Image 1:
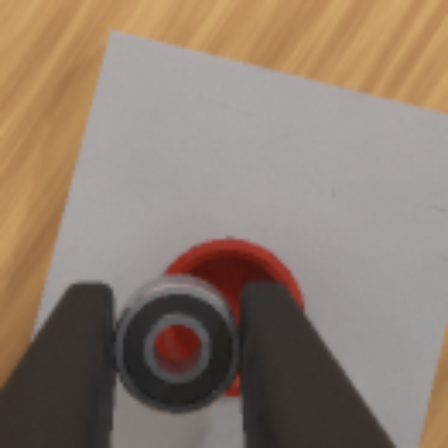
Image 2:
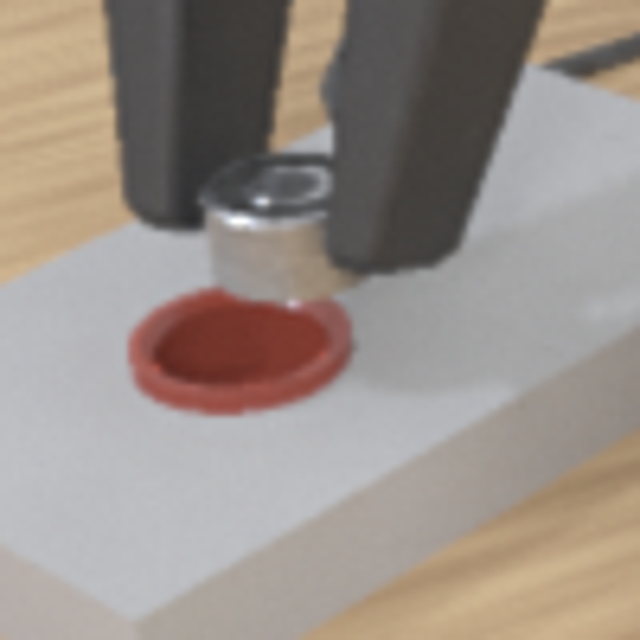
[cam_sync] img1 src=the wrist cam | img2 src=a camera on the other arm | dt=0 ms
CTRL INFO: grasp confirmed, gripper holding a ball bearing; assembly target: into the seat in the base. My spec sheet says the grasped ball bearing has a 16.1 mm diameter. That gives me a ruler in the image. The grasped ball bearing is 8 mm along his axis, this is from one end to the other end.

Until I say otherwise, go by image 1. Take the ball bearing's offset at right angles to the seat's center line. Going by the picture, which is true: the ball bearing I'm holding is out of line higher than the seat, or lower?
lower

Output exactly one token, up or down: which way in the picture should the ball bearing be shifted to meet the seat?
up

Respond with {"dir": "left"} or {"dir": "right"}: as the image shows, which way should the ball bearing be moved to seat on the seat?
{"dir": "right"}

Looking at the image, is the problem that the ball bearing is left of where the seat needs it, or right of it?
It's left of it.
